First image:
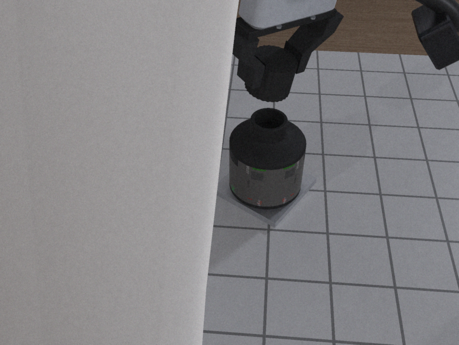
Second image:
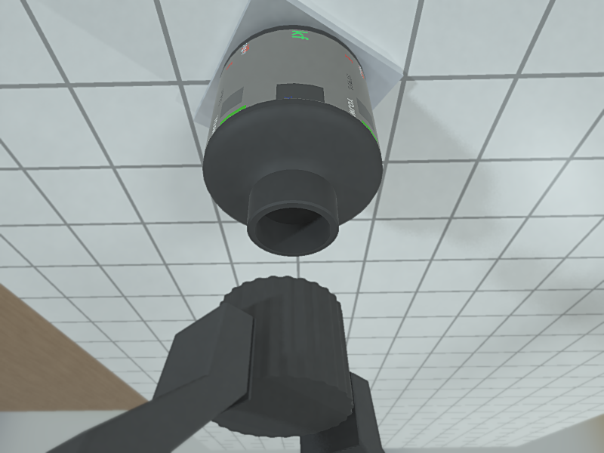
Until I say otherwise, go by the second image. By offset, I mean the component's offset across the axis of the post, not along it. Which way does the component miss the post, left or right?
left
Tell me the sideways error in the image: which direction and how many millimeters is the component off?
Left, 3.7 mm
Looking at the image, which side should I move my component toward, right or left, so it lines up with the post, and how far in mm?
Right, 3.7 mm
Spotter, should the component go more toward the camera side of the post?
Yes
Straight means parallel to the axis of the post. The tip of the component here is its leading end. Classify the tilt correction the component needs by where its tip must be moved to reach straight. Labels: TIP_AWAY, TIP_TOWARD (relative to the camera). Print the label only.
TIP_TOWARD
